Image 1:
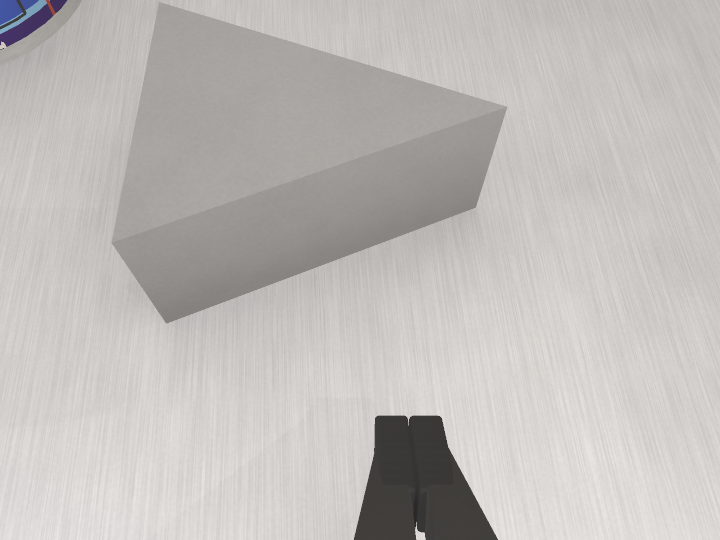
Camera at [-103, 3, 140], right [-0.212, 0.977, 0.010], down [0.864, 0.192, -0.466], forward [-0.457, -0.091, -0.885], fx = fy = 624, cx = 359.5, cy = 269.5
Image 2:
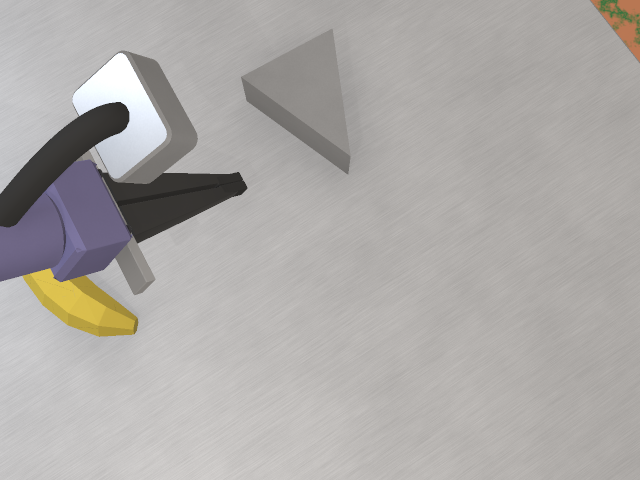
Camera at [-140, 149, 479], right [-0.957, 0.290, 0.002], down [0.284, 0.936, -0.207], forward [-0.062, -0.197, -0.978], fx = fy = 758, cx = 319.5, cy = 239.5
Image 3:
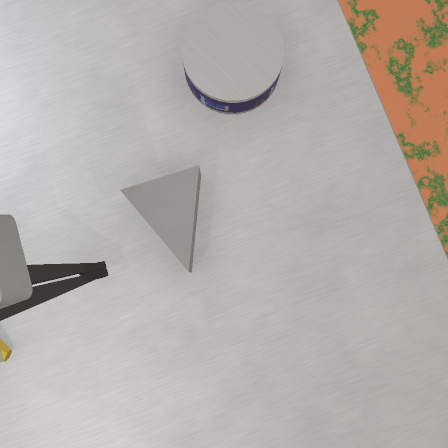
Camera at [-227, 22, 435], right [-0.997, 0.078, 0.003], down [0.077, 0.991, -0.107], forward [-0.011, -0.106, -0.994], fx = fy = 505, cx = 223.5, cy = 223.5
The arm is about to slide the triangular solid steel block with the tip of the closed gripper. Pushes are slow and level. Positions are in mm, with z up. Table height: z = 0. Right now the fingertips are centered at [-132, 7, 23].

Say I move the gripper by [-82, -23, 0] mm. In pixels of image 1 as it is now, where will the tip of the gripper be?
[376, 93]

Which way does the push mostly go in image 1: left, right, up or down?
up

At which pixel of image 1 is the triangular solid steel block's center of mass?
[272, 164]

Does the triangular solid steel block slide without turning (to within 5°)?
No

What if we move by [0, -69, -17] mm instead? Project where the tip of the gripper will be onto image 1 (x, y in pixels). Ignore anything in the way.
[95, 385]

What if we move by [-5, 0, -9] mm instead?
[409, 418]

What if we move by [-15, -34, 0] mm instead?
[256, 324]

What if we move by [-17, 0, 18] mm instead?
[432, 316]

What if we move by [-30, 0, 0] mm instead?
[433, 293]
